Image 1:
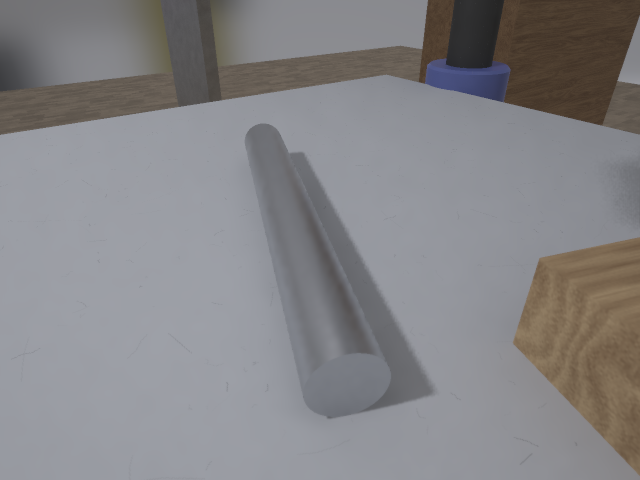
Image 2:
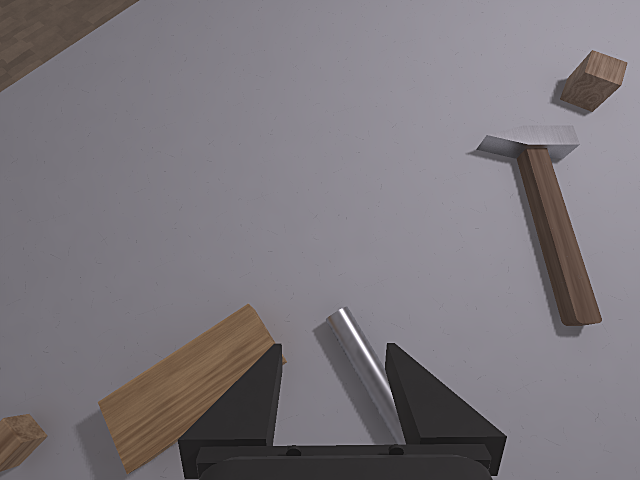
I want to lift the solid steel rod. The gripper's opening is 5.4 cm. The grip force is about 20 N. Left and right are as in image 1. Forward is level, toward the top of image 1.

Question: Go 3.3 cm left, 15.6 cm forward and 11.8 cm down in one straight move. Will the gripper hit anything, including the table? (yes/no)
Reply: no
